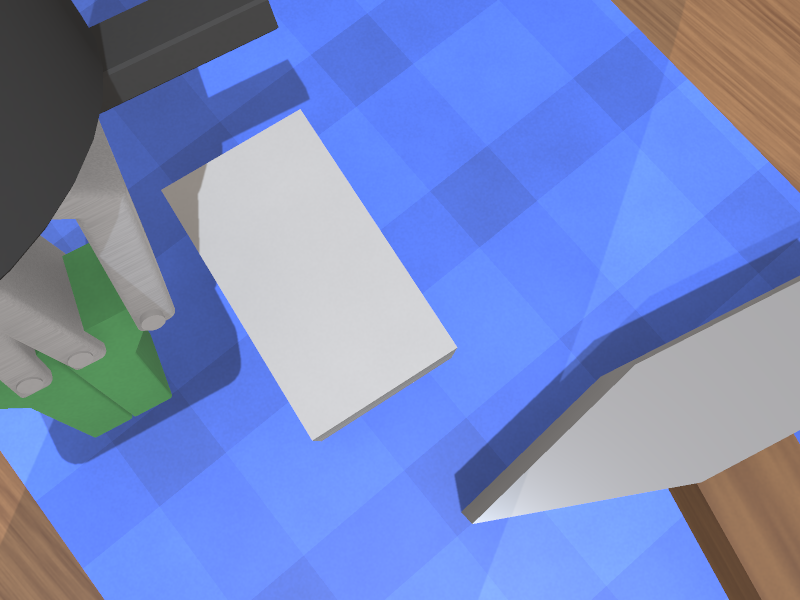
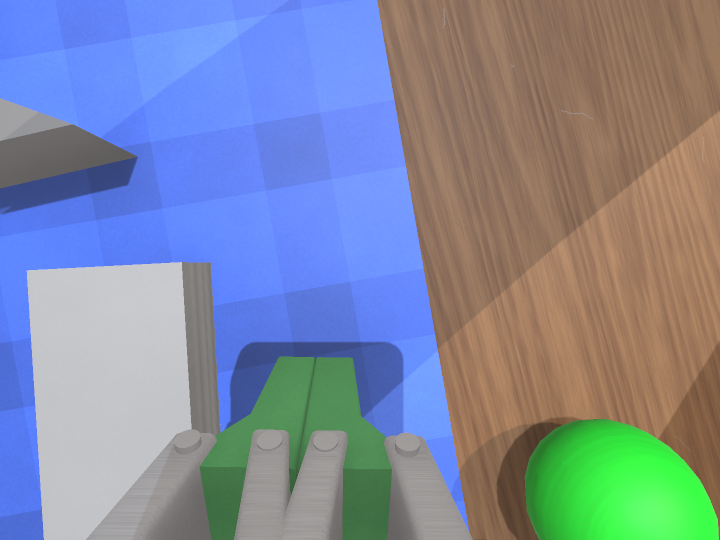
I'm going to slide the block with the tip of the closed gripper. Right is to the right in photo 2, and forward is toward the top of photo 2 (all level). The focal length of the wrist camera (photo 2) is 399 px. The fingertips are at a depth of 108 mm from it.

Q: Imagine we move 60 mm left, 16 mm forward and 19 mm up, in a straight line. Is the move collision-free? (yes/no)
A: no

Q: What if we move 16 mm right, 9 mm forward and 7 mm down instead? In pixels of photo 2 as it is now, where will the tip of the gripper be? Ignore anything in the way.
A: (376, 348)

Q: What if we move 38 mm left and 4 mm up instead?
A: (169, 393)
